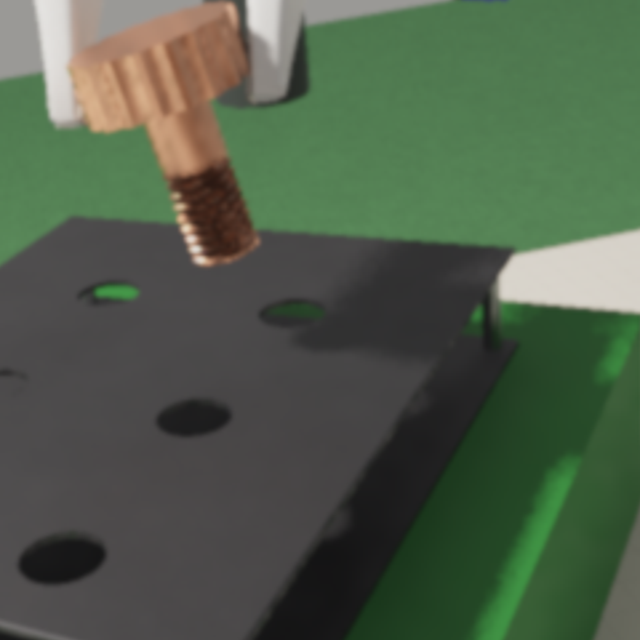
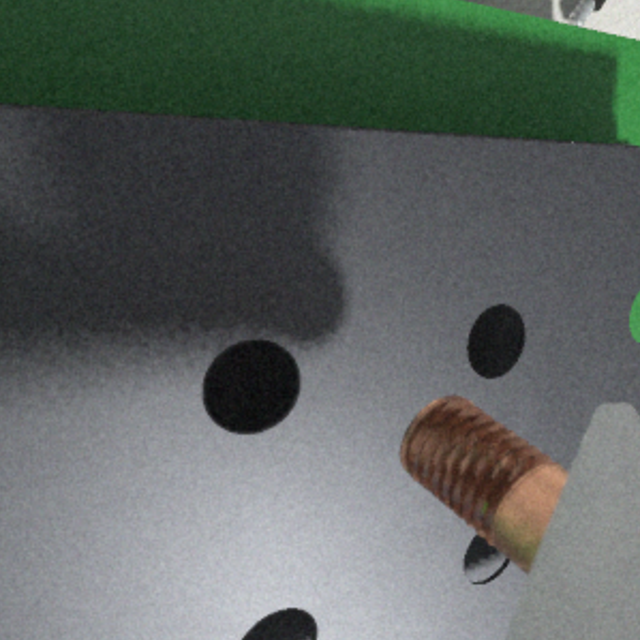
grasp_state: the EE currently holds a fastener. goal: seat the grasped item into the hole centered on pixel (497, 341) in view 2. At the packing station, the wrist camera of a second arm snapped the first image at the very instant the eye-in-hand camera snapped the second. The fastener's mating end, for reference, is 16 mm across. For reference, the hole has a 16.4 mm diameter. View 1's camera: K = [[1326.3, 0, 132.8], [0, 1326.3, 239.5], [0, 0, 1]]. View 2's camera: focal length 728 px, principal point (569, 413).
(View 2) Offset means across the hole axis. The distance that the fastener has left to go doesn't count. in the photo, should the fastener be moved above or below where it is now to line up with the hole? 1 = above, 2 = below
1

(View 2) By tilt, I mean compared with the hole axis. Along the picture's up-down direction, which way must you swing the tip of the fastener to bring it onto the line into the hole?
Downward

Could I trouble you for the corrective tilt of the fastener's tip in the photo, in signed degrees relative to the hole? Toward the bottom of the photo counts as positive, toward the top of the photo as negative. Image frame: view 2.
+9°

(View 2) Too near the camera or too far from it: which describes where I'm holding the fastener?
Too near the camera.

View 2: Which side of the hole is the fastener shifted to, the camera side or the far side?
The camera side, 26.7 mm.

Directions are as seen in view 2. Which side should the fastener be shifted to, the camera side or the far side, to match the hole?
The far side, 26.7 mm.

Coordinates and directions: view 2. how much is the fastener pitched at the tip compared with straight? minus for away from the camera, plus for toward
+9°

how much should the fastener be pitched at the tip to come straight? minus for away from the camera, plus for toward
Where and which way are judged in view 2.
-9°
